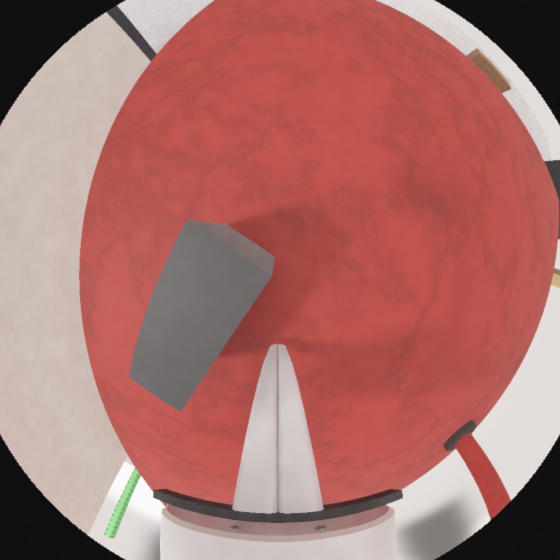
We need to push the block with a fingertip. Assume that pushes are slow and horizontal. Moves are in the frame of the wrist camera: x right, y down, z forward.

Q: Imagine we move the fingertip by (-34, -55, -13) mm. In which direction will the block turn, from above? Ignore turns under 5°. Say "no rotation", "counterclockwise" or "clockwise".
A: counterclockwise
